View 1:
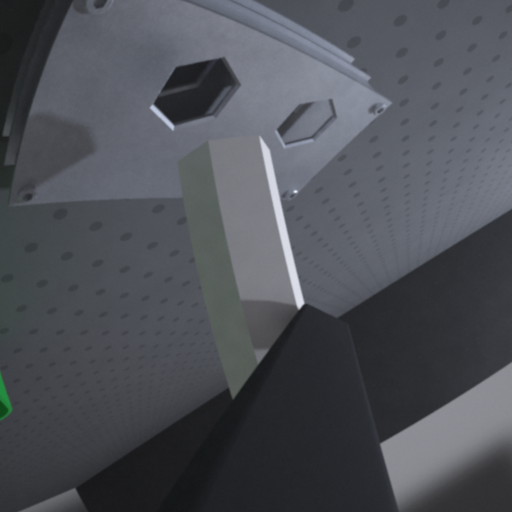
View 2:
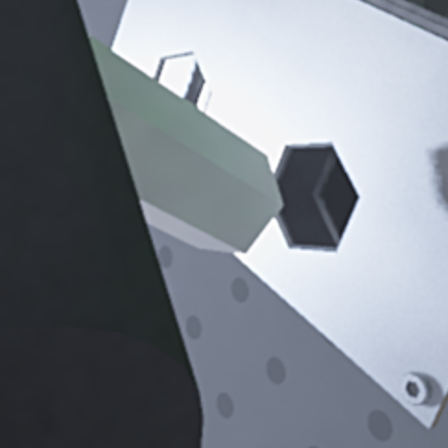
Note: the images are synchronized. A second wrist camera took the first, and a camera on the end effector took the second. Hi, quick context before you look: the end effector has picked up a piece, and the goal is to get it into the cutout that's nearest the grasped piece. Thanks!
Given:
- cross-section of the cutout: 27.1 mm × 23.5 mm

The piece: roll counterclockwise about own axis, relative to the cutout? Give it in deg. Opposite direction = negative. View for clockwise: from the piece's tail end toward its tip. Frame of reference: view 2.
-1
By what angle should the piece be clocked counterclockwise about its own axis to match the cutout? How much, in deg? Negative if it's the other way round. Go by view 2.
1
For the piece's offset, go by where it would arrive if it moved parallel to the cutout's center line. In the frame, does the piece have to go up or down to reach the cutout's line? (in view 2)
It has to go up in the frame.
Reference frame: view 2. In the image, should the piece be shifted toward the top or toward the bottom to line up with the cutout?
Toward the top
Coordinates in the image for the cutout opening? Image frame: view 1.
(196, 94)
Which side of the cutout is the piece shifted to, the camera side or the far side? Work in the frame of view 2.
The camera side, 1 mm.
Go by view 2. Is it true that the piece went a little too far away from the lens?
No
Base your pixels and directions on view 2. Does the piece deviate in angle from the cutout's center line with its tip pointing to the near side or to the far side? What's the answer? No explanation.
far side
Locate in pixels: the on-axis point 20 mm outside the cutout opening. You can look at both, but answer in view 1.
(219, 138)
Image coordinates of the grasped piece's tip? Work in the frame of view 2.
(233, 201)
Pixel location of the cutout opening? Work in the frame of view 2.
(309, 196)
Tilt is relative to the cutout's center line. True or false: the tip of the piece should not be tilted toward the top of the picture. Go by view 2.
False
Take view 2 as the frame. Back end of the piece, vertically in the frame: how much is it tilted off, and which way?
19°, up
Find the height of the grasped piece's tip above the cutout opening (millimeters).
27
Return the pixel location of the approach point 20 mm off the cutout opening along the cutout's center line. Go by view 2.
(250, 197)
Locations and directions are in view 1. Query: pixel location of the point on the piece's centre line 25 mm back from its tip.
(242, 246)
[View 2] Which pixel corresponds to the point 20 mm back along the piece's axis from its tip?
(178, 170)
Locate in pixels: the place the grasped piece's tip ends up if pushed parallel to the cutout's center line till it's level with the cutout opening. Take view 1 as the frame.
(192, 94)
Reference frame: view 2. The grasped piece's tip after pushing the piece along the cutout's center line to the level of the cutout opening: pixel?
(314, 199)
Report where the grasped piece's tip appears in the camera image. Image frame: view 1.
(224, 155)
